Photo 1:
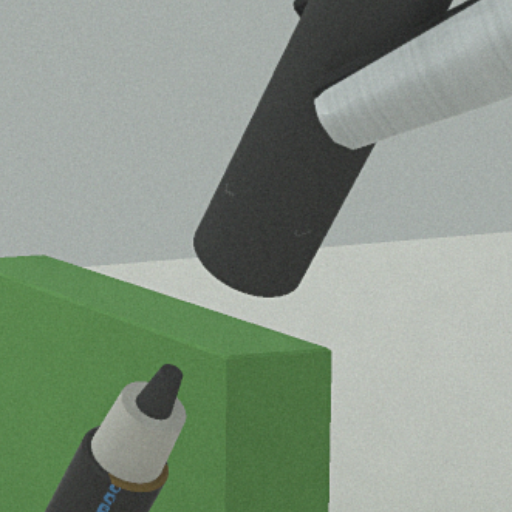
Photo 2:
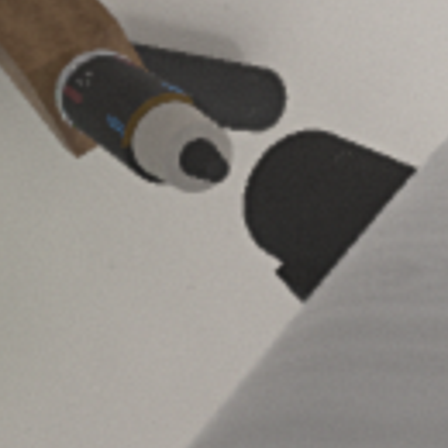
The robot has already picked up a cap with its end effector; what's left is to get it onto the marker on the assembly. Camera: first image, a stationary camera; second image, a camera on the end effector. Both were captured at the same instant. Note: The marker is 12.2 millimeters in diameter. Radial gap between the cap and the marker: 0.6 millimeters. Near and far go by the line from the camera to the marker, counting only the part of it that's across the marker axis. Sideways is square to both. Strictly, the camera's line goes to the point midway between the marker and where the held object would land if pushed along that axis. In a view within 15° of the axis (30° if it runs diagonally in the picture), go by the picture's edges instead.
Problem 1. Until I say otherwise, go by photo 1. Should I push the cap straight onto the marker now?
Not yet. Tilt the cap's back end 2° to the far side, pivoting on its leading end. Move the cap 1.7 mm left and 4.0 mm to the far side. Then slide it straight on.
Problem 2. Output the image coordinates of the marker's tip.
(172, 372)
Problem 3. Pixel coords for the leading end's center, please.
(247, 258)
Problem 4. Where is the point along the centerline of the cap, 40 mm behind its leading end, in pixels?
(358, 43)
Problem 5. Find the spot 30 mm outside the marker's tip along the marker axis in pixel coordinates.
(250, 227)
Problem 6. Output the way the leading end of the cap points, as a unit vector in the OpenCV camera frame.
[-0.26, 0.69, 0.67]
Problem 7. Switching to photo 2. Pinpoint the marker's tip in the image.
(218, 170)
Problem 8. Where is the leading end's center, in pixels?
(304, 194)
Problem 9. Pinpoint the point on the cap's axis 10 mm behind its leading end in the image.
(344, 215)
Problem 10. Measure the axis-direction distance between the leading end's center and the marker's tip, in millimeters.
27.5 mm
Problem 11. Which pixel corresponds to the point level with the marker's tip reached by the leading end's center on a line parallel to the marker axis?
(218, 141)
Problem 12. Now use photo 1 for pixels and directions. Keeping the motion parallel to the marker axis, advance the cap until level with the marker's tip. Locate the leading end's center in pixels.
(174, 390)
